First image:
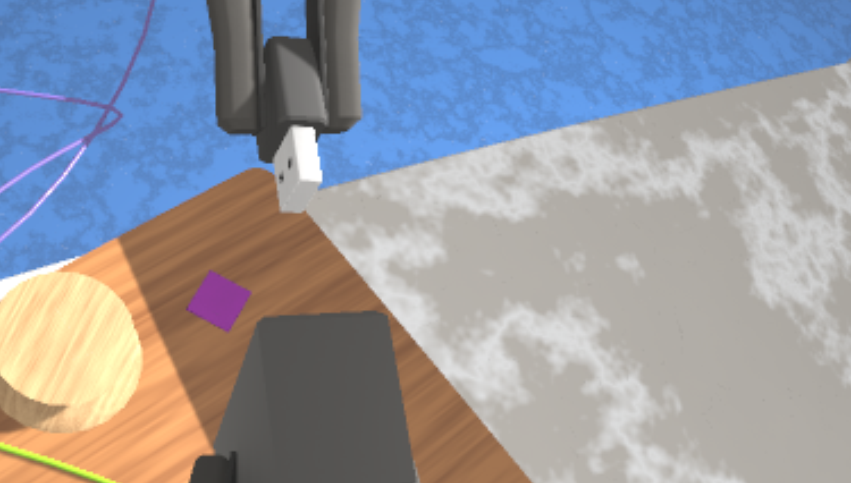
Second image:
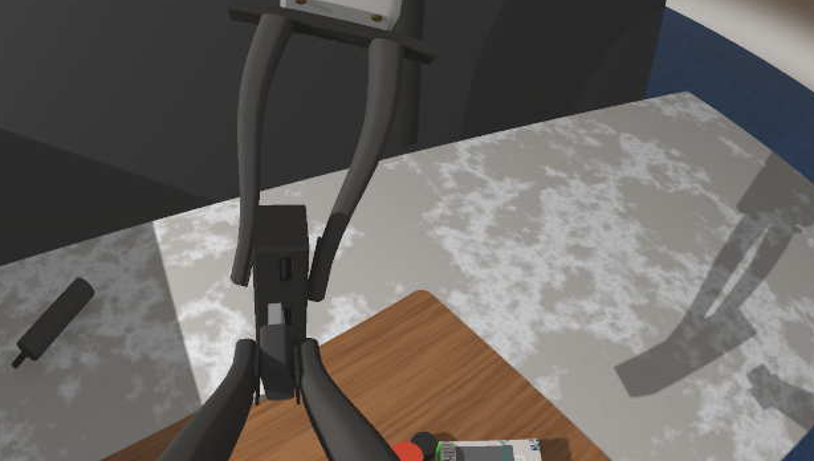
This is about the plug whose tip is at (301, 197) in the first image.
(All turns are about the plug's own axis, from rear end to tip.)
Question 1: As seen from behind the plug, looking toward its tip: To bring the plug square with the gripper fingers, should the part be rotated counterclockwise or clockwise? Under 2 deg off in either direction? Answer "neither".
Clockwise
